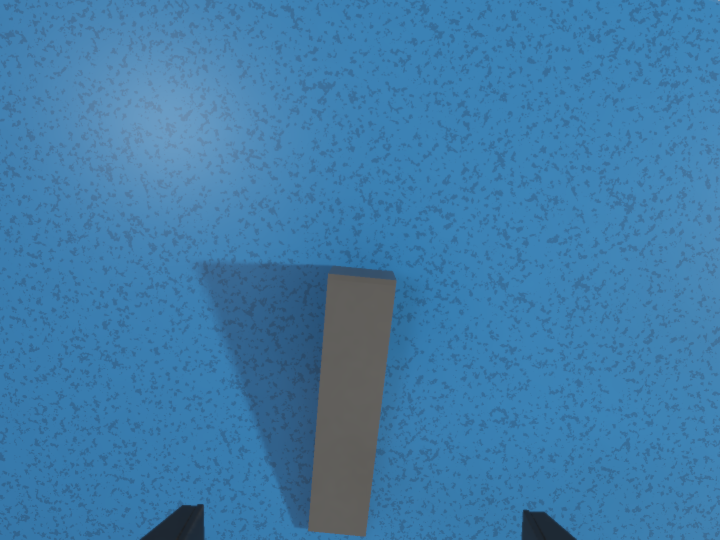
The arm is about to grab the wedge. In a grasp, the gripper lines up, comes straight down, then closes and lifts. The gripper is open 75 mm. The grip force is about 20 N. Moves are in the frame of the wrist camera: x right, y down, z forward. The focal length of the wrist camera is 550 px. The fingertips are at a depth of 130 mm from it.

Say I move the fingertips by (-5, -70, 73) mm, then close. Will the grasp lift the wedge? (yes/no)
no

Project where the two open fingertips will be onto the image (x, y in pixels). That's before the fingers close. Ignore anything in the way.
(247, 242) and (450, 245)

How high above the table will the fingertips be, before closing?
12 mm

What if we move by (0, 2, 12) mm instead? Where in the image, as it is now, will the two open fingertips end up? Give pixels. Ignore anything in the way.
(215, 509) and (506, 514)

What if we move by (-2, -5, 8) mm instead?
(204, 486) and (502, 492)

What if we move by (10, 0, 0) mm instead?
(247, 522) and (564, 528)

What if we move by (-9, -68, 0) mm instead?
(168, 237) and (484, 241)

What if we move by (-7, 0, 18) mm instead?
(198, 491) and (476, 496)

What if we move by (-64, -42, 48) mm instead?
(48, 323) and (278, 327)
